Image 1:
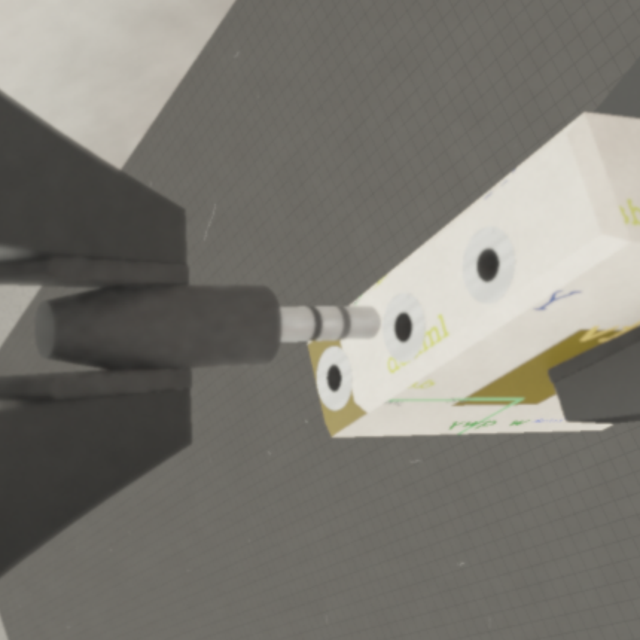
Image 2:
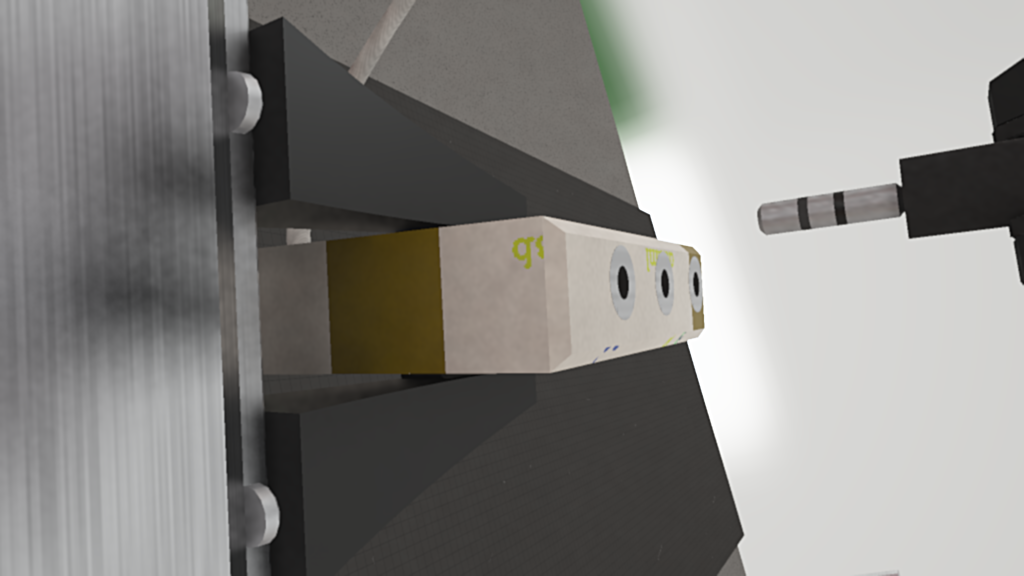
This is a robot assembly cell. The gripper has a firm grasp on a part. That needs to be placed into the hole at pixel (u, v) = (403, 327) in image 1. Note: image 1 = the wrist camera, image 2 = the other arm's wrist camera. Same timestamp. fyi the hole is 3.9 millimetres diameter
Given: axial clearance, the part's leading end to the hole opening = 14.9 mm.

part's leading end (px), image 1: (373, 322)
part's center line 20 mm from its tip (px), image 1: (208, 326)
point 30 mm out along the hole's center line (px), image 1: (184, 322)
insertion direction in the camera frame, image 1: [0.91, 0.02, 0.40]
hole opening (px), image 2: (664, 283)
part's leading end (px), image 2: (759, 220)
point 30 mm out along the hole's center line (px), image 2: (918, 267)
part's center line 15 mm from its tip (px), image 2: (915, 197)
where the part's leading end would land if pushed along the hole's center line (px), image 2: (628, 232)
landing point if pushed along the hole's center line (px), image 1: (485, 324)
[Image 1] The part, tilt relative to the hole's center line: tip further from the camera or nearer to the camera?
further
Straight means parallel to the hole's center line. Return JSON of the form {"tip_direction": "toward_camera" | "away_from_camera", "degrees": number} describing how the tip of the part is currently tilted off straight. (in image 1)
{"tip_direction": "away_from_camera", "degrees": 2}
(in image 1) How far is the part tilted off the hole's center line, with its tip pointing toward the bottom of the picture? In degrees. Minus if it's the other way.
-2
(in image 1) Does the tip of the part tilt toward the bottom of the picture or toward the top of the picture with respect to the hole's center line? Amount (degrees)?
2° up
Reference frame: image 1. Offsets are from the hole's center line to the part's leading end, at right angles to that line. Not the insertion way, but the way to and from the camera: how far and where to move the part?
14.9 mm farther from the camera
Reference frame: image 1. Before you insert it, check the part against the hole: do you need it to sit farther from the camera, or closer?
Farther
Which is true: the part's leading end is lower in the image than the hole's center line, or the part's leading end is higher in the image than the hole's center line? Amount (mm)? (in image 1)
0.5 mm higher
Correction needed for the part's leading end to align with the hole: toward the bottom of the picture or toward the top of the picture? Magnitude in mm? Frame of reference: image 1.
0.5 mm down
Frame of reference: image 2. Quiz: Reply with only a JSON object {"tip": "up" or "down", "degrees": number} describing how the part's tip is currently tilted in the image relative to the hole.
{"tip": "down", "degrees": 3}
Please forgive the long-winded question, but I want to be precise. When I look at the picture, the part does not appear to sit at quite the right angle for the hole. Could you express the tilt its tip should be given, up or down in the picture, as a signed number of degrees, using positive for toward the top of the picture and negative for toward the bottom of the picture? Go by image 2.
+3°
